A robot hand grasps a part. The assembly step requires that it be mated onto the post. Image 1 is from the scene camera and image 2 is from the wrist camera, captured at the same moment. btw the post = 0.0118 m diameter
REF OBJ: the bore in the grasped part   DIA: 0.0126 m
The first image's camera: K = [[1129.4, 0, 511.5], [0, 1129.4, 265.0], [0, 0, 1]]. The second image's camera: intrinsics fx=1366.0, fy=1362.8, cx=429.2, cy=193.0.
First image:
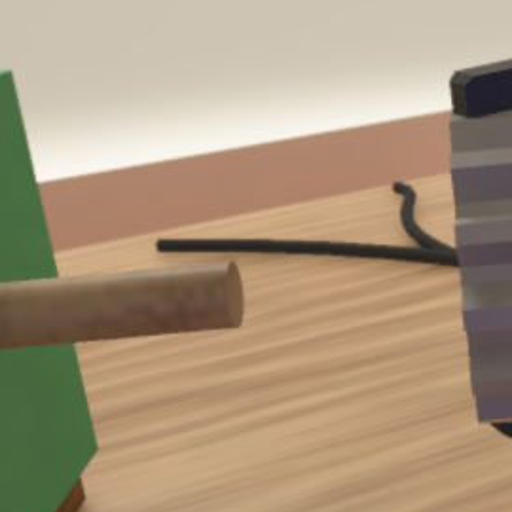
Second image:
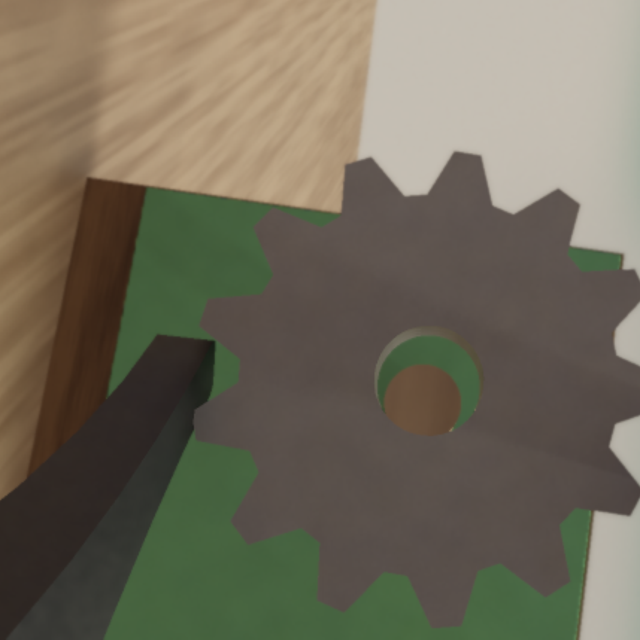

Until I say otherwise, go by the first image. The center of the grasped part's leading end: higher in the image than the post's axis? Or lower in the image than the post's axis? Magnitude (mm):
Higher, 0.7 mm
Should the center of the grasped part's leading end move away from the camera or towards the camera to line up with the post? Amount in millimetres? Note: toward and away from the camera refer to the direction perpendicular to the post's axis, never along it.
Away, 0.1 mm
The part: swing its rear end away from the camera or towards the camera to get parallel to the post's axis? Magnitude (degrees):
0°
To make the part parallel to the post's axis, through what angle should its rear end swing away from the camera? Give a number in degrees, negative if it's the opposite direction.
0
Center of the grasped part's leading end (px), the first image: (466, 268)
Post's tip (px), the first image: (235, 294)
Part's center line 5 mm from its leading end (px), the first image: (494, 266)
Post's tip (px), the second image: (422, 403)
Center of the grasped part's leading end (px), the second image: (428, 386)
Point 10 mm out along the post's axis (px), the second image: (422, 399)
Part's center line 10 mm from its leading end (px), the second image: (428, 380)
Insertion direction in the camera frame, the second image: [0.00, 0.20, 0.98]
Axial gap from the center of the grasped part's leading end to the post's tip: 41.0 mm
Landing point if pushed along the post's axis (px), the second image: (427, 404)
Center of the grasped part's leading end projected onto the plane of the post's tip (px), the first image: (234, 290)
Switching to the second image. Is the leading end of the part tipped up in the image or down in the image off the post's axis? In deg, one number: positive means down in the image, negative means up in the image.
0
